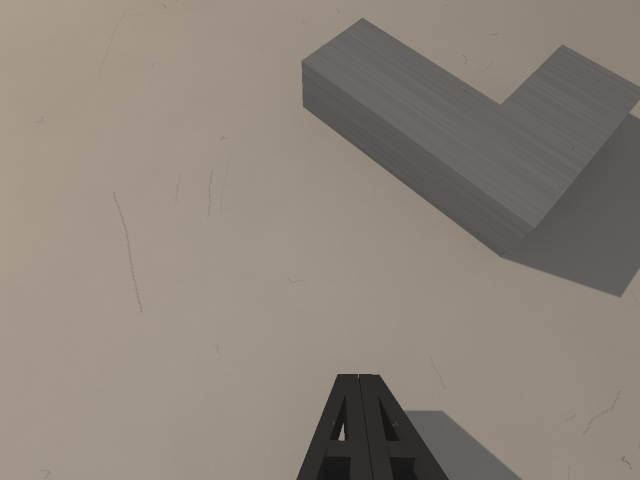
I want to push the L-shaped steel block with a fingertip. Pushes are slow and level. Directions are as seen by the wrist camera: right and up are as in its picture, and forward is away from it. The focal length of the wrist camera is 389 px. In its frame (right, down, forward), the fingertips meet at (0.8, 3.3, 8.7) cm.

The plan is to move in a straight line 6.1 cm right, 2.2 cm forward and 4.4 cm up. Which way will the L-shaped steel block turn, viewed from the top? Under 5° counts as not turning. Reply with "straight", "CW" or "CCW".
CCW

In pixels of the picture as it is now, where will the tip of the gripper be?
(565, 200)
